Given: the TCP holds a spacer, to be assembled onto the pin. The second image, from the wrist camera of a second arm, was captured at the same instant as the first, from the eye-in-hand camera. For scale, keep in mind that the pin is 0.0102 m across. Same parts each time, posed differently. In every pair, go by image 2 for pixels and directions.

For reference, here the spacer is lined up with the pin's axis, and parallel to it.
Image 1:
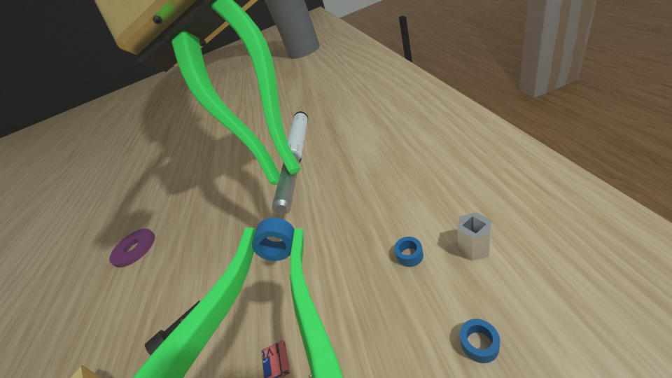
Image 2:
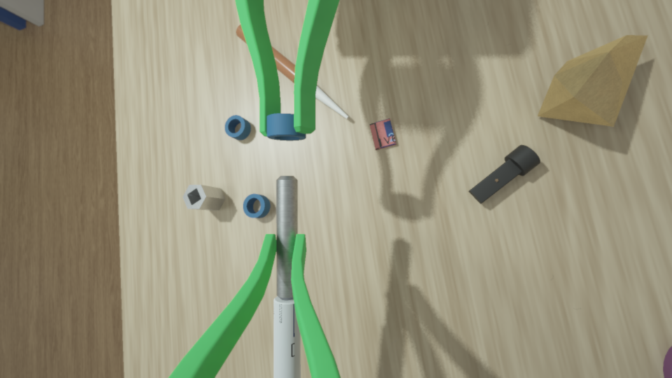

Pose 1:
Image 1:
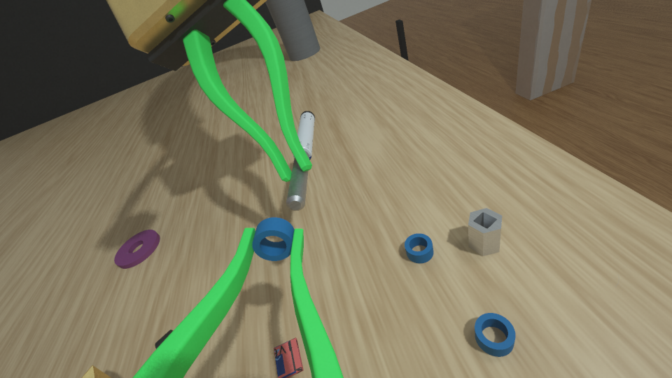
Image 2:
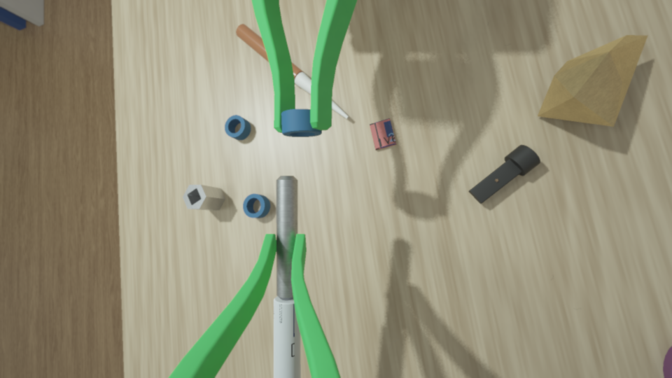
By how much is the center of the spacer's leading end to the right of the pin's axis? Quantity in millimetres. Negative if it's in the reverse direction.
7.2

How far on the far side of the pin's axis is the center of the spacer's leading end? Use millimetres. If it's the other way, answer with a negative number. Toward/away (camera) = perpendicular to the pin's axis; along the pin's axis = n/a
-3.9

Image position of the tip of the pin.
(287, 175)

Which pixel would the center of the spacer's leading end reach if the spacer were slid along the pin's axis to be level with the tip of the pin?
(302, 175)

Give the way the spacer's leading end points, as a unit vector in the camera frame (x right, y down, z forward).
[0.03, 1.00, 0.02]

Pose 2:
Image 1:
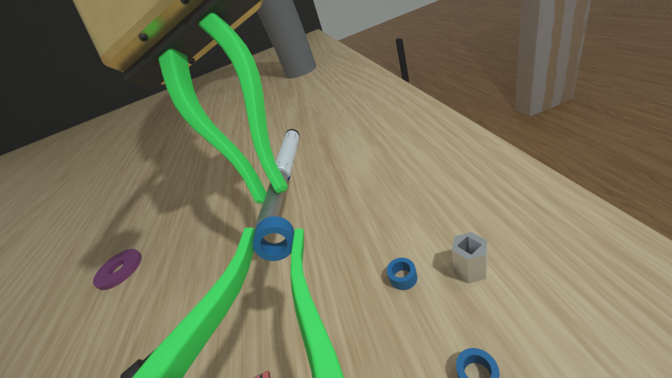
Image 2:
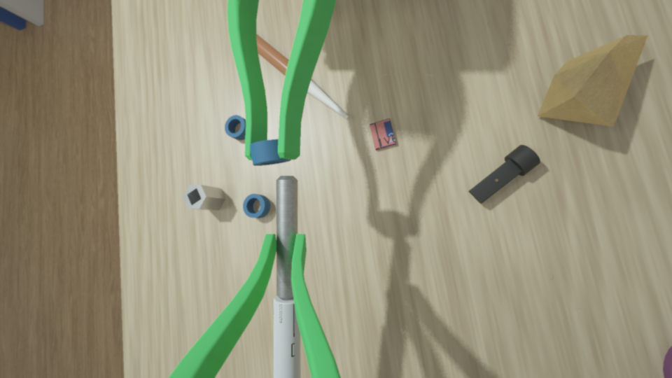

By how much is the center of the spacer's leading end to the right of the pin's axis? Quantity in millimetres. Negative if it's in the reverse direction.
-6.8

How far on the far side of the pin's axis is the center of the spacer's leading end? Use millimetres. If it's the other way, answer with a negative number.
2.2

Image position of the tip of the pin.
(287, 175)

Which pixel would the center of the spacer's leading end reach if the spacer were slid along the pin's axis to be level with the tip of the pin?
(272, 175)

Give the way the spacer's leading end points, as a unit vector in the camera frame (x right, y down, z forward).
[0.15, 0.99, 0.02]
